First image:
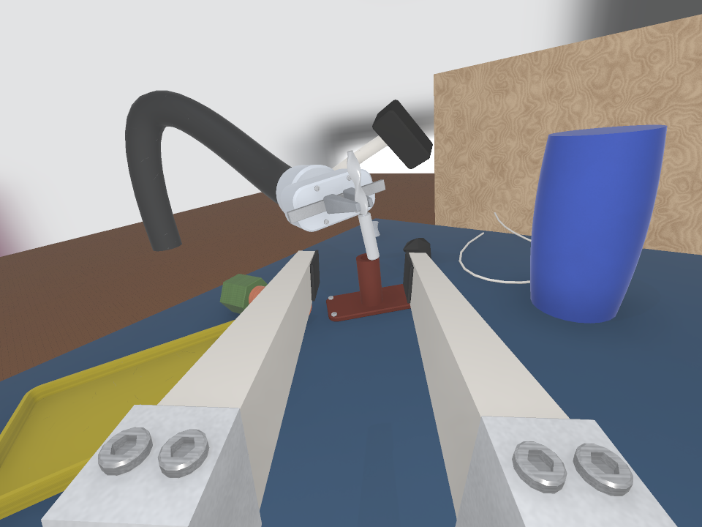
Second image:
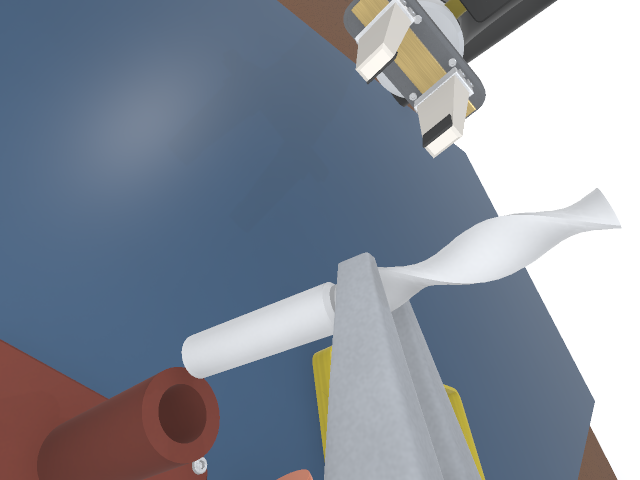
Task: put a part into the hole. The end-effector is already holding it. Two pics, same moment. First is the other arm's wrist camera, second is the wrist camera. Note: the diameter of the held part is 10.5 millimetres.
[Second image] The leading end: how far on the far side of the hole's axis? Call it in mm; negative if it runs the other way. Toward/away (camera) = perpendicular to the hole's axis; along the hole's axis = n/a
6
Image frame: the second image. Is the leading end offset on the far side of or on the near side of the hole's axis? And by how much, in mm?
Far side, 6 mm
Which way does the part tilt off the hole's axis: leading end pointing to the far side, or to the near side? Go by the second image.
Near side
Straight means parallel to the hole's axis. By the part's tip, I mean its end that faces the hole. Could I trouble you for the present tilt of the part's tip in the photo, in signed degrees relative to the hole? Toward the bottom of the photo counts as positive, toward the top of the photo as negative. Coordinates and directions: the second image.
-5.3°
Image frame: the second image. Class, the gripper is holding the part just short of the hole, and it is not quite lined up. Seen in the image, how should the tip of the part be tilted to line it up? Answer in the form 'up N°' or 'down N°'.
down 5.3°
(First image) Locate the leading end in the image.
(373, 257)
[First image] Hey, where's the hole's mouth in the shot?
(367, 257)
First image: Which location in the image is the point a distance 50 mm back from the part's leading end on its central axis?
(361, 202)
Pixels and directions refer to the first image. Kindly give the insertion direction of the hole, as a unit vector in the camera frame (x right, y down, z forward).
[0.11, 0.92, 0.39]
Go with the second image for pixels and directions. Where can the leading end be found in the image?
(195, 357)
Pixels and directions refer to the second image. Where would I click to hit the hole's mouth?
(183, 412)
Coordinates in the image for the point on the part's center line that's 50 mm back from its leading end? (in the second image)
(380, 290)
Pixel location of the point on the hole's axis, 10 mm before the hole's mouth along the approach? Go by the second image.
(212, 400)
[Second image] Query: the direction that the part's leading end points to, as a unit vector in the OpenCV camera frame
[-0.84, 0.37, 0.41]
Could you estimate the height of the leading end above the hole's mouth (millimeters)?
3 mm
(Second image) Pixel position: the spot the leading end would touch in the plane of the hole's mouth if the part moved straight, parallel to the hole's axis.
(187, 361)
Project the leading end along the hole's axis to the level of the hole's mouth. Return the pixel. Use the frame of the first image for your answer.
(374, 261)
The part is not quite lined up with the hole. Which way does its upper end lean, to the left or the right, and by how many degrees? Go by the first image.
To the left, 6.8°
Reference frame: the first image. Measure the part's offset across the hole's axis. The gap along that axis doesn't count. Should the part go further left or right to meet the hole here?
left
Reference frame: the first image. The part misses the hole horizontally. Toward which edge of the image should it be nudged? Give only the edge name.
left
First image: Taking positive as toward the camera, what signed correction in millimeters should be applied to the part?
-11 mm
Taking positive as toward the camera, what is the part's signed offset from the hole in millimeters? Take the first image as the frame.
+11 mm
